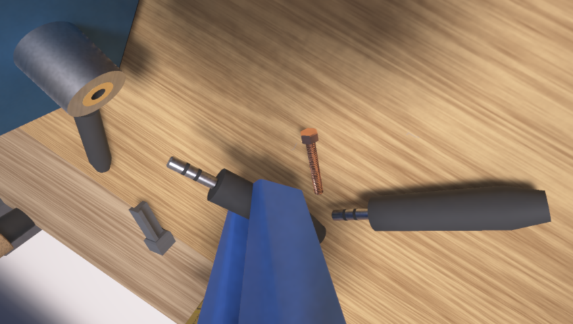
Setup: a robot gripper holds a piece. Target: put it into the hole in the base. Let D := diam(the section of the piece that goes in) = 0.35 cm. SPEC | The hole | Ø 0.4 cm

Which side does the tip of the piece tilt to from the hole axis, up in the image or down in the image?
down

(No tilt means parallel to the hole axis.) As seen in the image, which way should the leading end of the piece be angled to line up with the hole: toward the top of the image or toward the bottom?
top

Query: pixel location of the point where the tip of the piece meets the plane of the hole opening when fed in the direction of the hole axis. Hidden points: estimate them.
[99, 94]

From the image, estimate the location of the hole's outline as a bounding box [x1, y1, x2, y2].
[90, 88, 105, 99]

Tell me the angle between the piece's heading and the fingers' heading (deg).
77°

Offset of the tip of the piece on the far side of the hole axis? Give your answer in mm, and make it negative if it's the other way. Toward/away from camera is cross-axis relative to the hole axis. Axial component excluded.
+0.4

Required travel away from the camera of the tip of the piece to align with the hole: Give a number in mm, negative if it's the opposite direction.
-0.4

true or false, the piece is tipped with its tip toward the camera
true

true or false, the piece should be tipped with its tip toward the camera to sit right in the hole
false

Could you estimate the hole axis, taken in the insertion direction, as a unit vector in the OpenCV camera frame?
[-0.68, -0.71, -0.15]

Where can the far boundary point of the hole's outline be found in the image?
[100, 96]

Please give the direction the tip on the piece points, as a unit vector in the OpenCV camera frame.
[-0.79, -0.47, -0.39]

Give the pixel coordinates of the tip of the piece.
[168, 160]

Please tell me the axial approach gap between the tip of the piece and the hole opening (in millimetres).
23.1 mm
